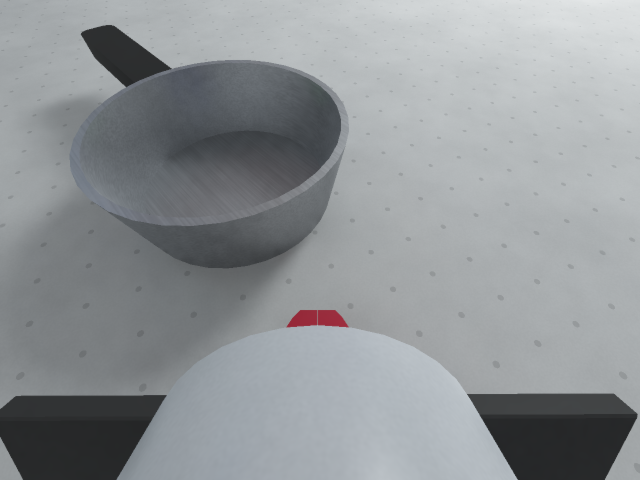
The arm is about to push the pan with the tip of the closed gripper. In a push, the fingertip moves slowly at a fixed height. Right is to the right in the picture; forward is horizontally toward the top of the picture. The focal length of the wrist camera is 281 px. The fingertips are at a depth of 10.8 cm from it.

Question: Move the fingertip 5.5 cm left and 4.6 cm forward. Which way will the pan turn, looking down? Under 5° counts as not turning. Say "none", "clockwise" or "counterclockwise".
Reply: clockwise
